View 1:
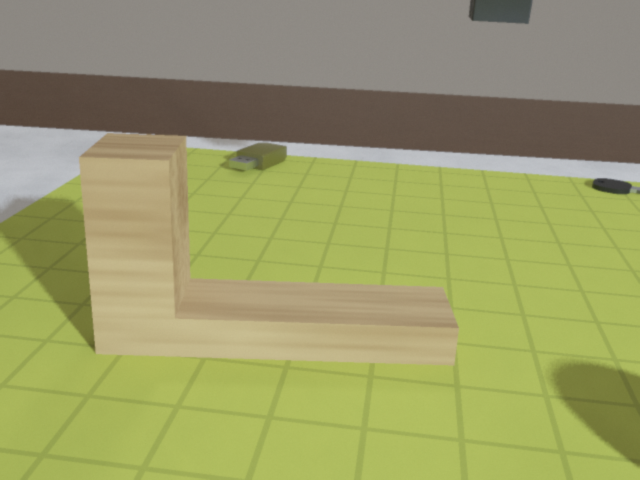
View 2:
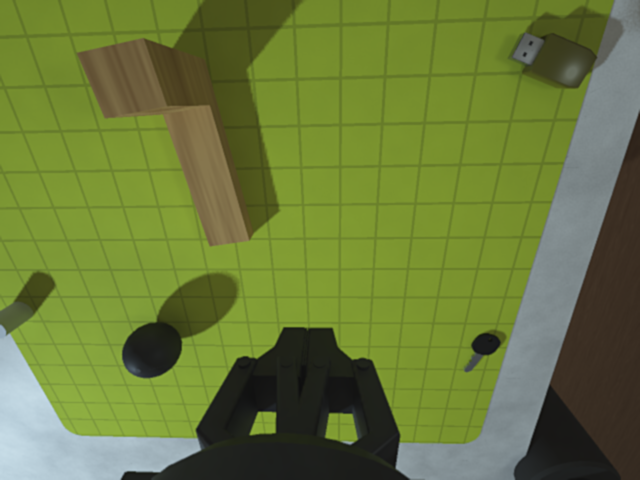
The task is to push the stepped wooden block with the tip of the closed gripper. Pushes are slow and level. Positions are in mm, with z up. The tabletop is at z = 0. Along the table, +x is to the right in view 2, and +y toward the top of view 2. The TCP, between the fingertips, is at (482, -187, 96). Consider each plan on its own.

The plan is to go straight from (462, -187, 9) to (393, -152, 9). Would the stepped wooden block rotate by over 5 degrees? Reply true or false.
true

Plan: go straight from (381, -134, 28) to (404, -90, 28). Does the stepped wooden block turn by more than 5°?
Yes

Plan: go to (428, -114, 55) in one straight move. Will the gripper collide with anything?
No

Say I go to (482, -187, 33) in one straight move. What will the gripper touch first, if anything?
Nothing
